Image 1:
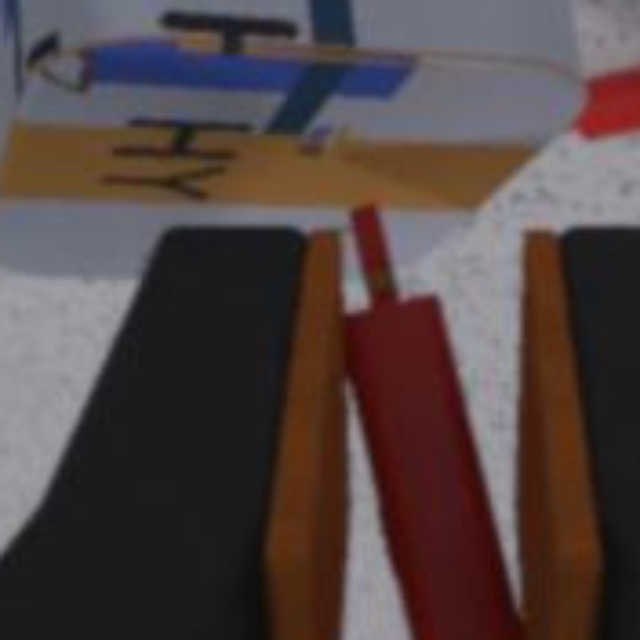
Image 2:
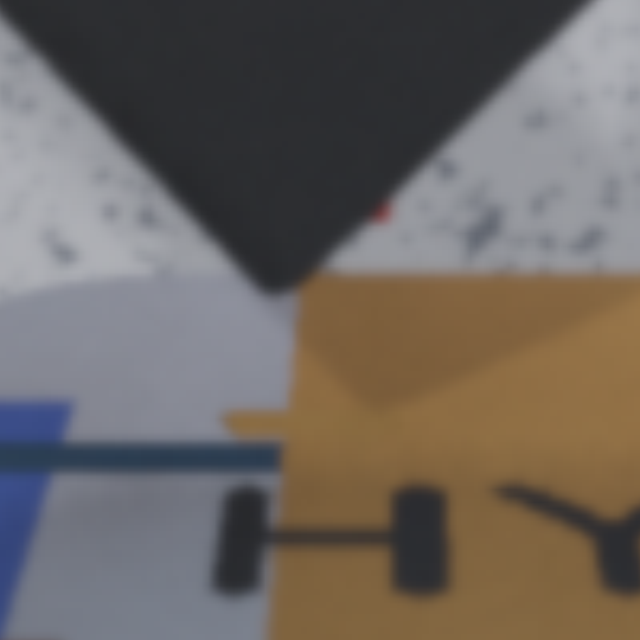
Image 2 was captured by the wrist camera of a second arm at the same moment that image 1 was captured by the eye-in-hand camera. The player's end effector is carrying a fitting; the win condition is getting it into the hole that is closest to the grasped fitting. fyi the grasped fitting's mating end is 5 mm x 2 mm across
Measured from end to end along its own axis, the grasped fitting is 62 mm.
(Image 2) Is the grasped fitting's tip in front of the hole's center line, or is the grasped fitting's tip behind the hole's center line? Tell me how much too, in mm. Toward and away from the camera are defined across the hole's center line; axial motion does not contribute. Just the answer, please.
2.4 mm behind

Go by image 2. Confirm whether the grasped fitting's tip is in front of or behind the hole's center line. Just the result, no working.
Behind

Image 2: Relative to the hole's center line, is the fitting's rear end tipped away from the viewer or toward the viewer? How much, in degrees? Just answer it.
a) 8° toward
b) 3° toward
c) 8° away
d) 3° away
c

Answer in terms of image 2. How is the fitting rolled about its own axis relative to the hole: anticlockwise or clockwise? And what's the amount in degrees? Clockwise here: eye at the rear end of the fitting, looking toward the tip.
22° anticlockwise
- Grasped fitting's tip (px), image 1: (363, 215)
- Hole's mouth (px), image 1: (322, 141)
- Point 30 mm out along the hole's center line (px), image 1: (368, 578)
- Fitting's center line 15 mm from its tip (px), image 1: (414, 426)
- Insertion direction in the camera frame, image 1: [-0.12, -0.96, 0.27]
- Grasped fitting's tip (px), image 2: (317, 223)
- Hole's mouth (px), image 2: (313, 424)
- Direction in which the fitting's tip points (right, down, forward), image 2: [0.00, 1.00, -0.07]
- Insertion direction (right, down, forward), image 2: [0.00, 1.00, 0.06]
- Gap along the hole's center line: 5.3 mm
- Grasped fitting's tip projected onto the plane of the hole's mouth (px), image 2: (317, 399)
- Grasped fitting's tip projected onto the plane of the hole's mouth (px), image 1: (355, 143)

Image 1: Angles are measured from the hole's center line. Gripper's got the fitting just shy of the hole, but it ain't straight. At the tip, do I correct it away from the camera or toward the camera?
Away

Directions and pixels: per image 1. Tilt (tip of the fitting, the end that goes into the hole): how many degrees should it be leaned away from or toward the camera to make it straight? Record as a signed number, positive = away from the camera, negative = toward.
3°
